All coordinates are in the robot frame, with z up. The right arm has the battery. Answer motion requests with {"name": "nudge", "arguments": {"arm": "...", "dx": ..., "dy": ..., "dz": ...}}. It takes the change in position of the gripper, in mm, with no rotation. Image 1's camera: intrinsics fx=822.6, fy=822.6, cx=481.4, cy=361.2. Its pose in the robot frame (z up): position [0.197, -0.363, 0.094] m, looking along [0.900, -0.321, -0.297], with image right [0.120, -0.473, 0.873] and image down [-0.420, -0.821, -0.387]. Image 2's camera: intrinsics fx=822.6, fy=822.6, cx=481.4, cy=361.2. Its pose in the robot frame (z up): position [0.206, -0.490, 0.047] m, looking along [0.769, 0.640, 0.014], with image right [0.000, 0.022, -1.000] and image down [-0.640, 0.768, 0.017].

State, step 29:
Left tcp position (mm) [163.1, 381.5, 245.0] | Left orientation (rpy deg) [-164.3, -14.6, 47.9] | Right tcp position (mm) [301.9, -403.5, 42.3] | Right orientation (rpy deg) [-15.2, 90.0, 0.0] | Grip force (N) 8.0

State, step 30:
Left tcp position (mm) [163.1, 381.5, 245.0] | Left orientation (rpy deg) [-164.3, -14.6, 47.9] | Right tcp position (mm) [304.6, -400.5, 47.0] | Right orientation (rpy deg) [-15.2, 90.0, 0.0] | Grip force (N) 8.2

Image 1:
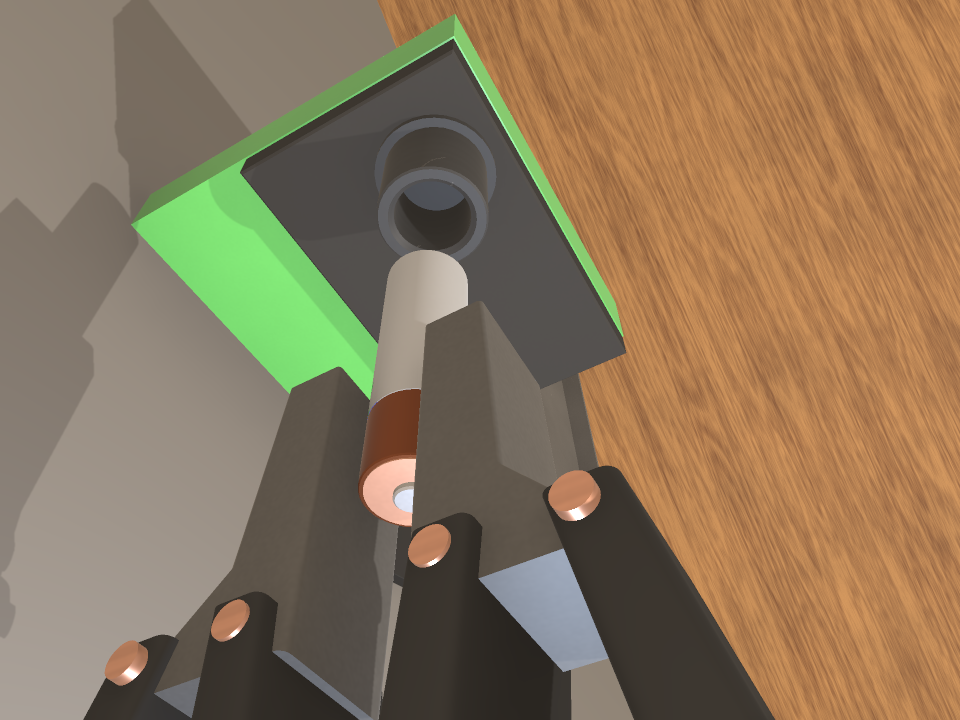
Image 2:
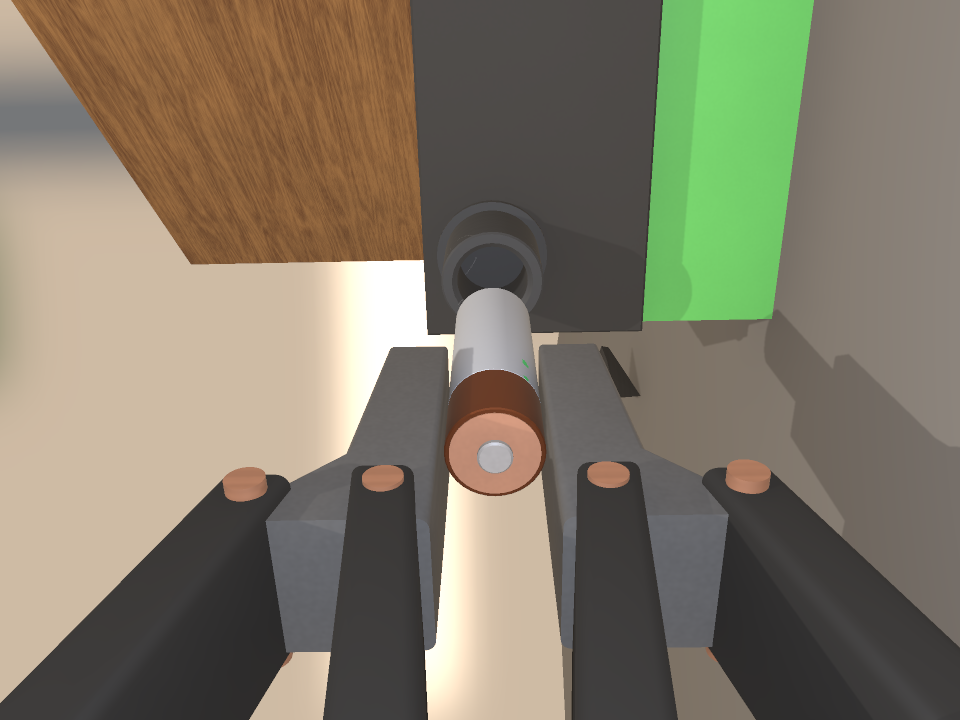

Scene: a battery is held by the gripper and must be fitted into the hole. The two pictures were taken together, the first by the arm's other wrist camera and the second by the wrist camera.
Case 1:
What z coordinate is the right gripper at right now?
47.0
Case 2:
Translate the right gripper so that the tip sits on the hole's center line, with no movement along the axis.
{"name": "nudge", "arguments": {"arm": "right", "dx": 0.0, "dy": -0.1, "dz": -0.1}}
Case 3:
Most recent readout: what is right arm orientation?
[-15.2, 90.0, 0.0]
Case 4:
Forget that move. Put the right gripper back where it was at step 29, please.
{"name": "nudge", "arguments": {"arm": "right", "dx": -2.7, "dy": -3.0, "dz": -4.7}}
